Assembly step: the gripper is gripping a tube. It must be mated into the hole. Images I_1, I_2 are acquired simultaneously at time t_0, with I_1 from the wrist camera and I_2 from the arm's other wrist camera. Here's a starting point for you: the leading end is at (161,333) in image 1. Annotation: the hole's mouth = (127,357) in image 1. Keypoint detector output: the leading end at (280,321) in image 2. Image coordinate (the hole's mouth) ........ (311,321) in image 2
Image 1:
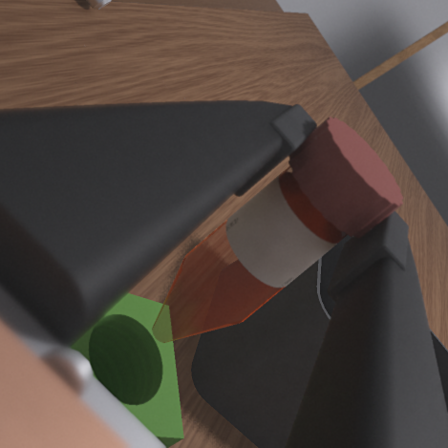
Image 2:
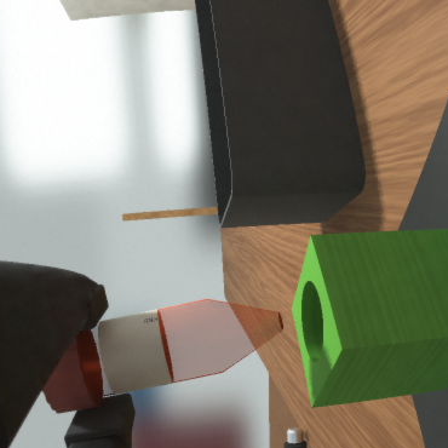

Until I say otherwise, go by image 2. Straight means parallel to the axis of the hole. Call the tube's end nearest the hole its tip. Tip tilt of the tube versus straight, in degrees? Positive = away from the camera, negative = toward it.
-2°

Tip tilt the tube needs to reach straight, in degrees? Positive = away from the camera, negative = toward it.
+2°
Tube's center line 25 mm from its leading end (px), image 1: (221,282)
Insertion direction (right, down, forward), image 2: [1.00, -0.07, -0.01]
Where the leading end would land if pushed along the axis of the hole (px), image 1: (134,349)
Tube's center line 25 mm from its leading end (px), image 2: (210,336)

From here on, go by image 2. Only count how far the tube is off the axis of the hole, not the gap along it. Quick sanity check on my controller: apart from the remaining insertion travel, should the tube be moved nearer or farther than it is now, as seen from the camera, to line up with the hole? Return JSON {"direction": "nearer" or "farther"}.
{"direction": "nearer"}

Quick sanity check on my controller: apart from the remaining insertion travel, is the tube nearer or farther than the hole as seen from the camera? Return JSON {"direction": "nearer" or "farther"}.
{"direction": "farther"}

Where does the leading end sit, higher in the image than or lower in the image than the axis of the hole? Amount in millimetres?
1 mm higher

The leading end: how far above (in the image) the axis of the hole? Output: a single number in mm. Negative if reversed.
1
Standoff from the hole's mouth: 10 mm
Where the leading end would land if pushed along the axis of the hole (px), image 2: (308,319)

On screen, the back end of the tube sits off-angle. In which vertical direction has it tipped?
Down
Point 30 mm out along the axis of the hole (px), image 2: (225,328)

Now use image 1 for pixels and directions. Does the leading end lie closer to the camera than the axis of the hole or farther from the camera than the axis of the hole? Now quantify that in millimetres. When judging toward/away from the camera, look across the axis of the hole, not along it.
4 mm farther

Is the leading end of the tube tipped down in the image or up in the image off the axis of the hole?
Down
